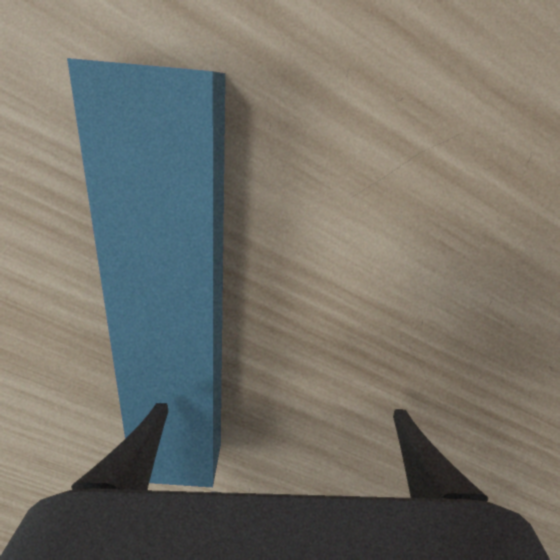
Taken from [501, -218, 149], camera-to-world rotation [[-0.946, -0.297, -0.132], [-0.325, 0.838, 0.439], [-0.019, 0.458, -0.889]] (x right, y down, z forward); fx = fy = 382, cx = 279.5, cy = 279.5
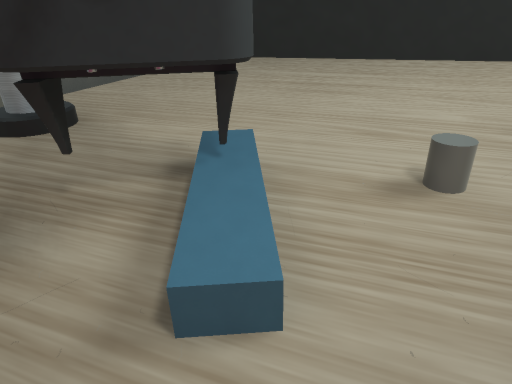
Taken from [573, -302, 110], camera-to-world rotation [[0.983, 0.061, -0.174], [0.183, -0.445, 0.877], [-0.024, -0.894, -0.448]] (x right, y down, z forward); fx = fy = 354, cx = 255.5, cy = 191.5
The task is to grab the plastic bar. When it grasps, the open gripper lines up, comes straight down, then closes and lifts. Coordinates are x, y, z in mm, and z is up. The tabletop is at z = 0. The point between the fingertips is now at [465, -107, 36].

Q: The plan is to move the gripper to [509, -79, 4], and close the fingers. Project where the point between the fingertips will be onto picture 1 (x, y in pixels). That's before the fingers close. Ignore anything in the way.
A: [180, 376]

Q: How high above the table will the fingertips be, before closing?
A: 4 mm

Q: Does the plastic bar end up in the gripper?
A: Yes

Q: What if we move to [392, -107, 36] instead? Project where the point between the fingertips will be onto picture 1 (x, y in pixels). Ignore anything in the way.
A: [442, 453]

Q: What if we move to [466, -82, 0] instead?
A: [263, 389]

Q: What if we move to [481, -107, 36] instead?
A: [241, 400]
